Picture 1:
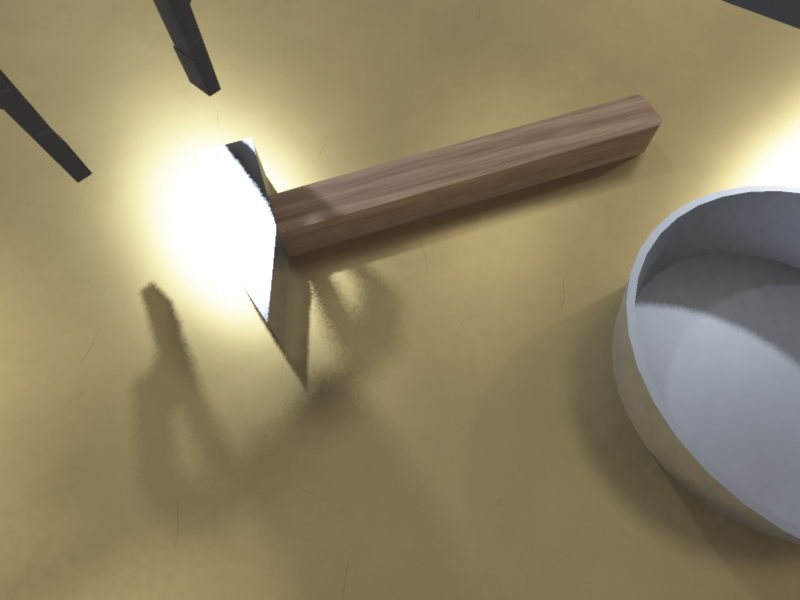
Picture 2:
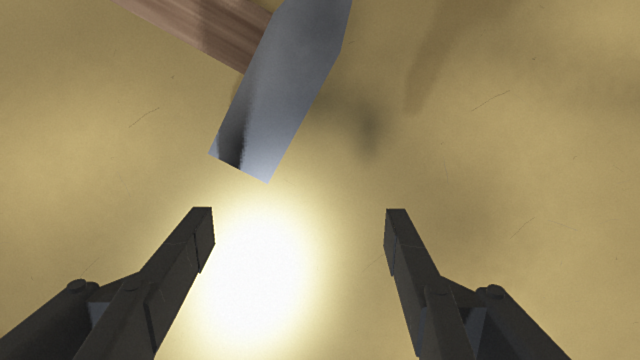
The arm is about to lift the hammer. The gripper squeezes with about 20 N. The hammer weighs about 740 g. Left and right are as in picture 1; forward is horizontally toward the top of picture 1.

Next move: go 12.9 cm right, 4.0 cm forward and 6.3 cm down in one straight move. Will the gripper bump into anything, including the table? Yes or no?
Yes
